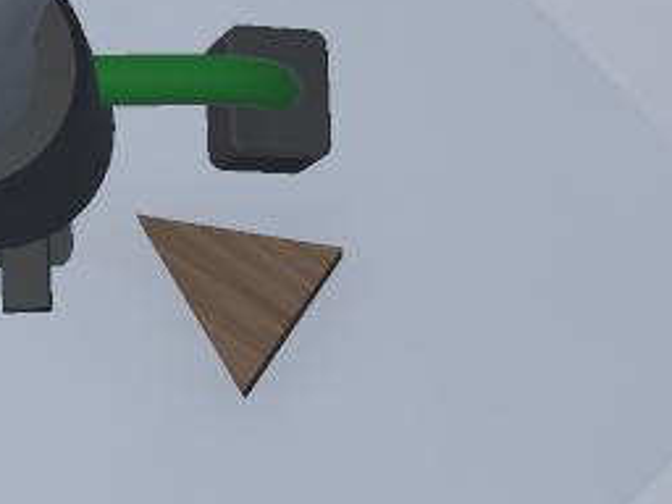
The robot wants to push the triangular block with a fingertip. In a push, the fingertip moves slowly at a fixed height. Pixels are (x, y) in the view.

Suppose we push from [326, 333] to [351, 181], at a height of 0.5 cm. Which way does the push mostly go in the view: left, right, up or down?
up

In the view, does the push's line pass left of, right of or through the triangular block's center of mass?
Right of it

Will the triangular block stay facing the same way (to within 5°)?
No
